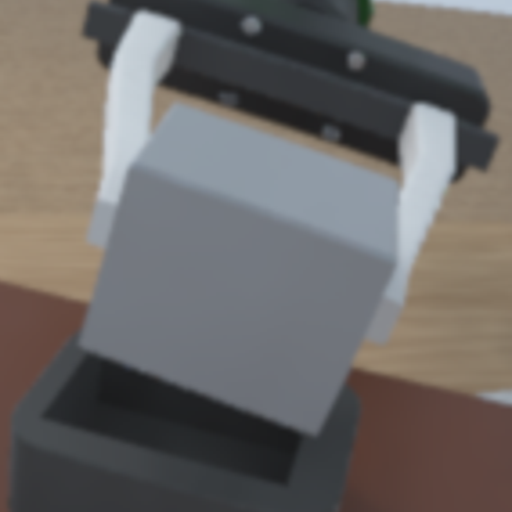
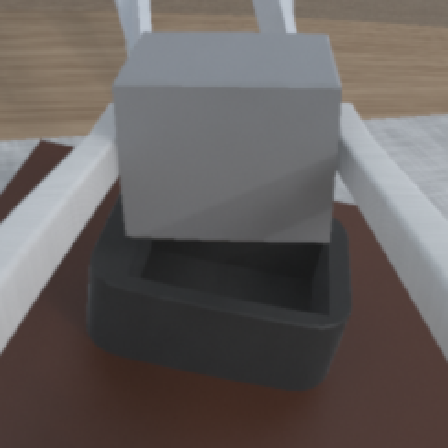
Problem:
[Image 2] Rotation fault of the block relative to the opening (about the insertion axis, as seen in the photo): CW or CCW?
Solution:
CCW
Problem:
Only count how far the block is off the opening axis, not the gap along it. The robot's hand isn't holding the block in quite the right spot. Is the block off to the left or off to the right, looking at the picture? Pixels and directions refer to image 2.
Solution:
It's off to the left.
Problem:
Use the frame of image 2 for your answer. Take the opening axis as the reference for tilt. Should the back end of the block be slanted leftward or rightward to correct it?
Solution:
It should be slanted rightward.
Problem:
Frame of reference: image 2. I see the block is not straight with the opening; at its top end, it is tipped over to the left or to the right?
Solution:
It is tipped to the left.
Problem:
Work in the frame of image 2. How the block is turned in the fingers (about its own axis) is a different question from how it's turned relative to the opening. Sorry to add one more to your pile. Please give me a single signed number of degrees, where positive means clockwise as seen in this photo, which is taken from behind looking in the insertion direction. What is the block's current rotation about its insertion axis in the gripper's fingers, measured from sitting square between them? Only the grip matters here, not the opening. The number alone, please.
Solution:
2.2
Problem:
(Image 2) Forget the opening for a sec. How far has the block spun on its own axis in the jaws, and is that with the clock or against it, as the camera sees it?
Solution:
2.2 degrees with the clock
